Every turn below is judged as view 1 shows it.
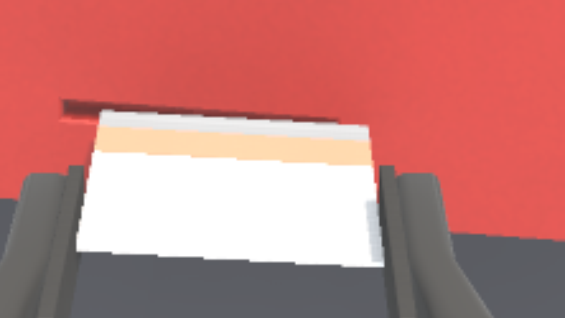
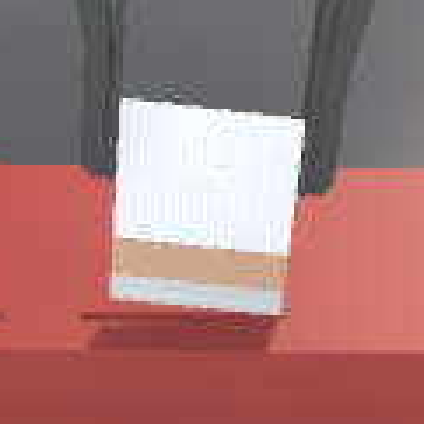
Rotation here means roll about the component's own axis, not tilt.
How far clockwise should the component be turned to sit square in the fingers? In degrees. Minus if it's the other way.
-3
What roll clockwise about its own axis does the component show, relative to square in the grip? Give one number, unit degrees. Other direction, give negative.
+3
